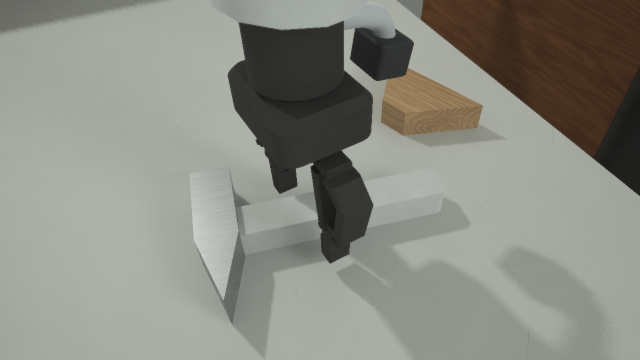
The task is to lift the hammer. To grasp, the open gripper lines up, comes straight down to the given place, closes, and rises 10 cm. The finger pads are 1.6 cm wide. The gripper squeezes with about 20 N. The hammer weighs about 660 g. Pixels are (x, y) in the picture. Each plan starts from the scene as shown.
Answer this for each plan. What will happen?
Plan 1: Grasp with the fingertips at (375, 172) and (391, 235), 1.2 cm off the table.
It swings in the fingers, since they grip too far from its center of mass.
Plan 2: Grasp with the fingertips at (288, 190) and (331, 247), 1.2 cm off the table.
It swings in the fingers, since they grip too far from its center of mass.
